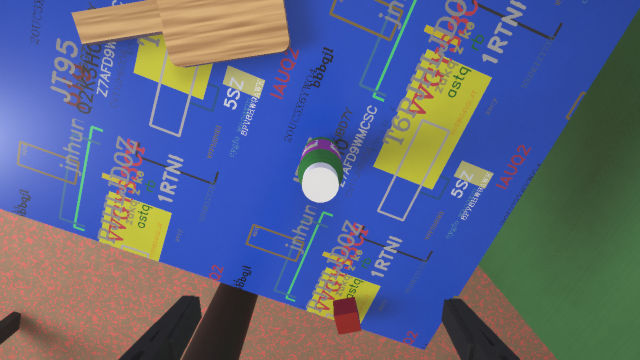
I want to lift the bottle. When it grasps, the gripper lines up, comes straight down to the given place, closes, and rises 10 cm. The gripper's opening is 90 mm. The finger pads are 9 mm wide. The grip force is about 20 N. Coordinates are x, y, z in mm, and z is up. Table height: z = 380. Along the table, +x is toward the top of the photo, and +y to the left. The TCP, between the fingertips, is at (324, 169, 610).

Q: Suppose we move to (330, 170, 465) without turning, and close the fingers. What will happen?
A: It's held firmly, and lifts cleanly.

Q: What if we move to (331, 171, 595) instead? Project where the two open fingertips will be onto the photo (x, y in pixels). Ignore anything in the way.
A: (208, 267) and (426, 269)

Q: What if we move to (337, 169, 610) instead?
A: (196, 276) and (446, 278)

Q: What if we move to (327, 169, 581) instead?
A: (223, 257) and (420, 259)

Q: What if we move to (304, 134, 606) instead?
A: (297, 341) and (520, 343)

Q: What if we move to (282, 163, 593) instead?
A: (238, 355) and (432, 357)

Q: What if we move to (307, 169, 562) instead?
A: (237, 270) and (406, 272)

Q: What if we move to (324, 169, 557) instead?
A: (237, 238) and (406, 239)
